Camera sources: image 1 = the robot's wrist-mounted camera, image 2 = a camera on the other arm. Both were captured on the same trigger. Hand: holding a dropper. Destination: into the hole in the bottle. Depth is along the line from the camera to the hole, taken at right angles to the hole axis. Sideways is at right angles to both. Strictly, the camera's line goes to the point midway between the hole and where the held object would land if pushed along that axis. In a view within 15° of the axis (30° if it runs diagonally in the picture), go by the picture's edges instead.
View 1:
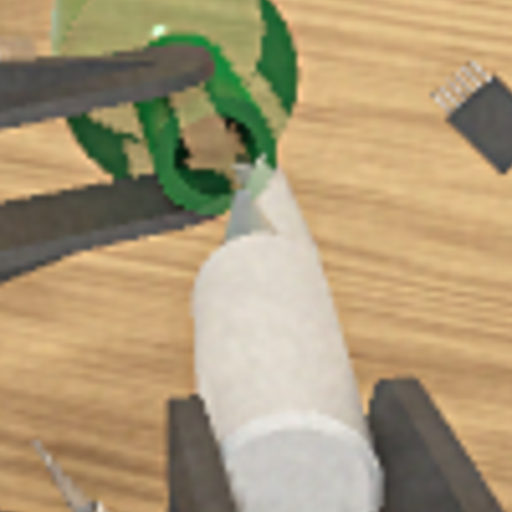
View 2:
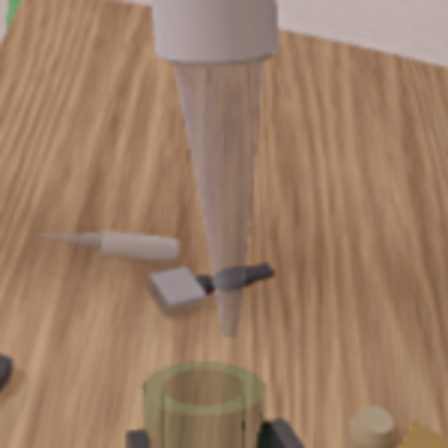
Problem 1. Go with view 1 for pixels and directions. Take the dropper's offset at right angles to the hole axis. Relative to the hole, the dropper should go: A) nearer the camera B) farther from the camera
A

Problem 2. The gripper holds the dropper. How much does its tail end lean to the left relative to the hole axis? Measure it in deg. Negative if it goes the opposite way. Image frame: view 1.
5

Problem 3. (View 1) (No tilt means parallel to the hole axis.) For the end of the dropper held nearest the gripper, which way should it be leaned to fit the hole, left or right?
right

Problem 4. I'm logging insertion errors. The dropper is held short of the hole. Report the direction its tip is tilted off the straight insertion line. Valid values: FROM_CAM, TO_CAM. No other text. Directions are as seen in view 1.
FROM_CAM

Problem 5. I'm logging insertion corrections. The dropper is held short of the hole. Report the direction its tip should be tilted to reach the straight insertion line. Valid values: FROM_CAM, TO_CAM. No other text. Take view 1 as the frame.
TO_CAM
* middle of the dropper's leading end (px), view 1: (243, 196)
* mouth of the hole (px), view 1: (216, 155)
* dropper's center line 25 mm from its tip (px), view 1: (253, 256)
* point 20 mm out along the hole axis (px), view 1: (238, 202)
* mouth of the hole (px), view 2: (203, 386)
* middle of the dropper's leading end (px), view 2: (230, 333)
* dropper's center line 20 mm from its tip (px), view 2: (225, 197)
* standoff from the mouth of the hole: 6.9 mm
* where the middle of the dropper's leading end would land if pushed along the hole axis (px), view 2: (229, 378)
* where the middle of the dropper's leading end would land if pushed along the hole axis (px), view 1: (235, 180)

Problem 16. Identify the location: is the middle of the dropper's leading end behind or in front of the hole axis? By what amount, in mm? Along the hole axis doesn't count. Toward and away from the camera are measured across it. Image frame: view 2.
2.8 mm behind

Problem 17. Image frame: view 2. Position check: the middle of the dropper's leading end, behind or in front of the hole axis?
behind
